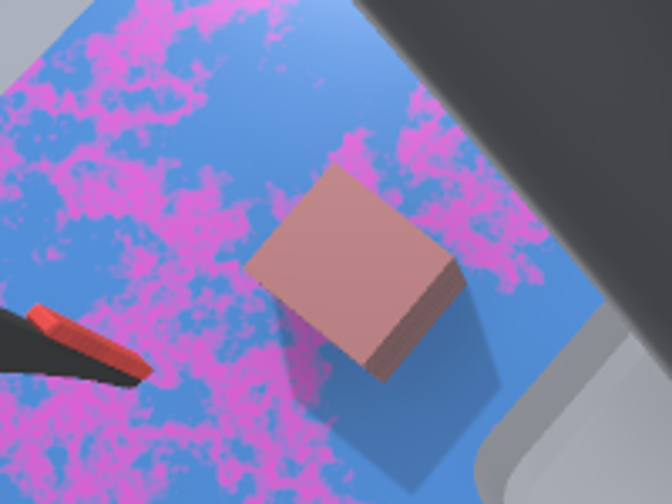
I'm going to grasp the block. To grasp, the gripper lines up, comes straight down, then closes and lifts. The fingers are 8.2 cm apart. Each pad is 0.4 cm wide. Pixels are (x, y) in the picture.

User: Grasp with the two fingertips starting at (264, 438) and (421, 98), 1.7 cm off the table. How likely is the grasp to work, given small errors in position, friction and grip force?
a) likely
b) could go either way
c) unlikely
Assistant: a
